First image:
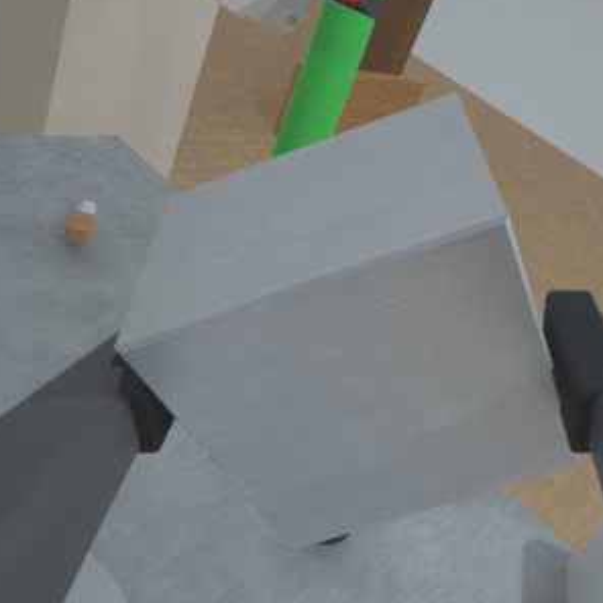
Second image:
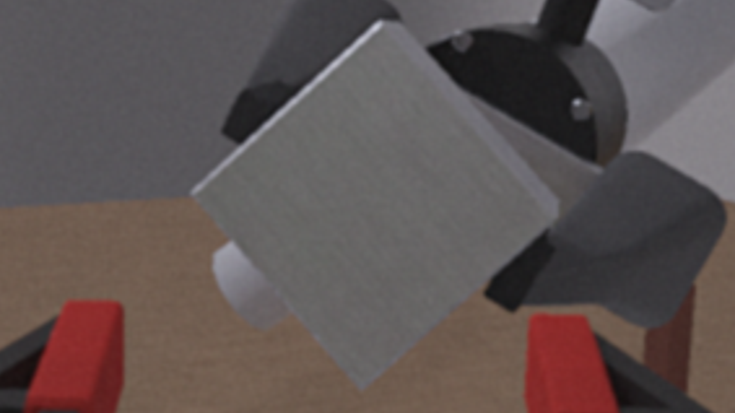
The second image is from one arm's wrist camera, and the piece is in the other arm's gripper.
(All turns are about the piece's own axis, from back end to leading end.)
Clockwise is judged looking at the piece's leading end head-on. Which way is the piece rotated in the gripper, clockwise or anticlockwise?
Clockwise
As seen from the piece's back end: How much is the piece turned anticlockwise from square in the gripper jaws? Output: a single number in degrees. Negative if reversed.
18.2
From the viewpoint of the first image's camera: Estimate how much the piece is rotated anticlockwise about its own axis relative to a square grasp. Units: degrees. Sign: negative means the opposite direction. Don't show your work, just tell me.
18.2
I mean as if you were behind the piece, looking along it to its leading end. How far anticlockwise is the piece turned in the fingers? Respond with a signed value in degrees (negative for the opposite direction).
18.2
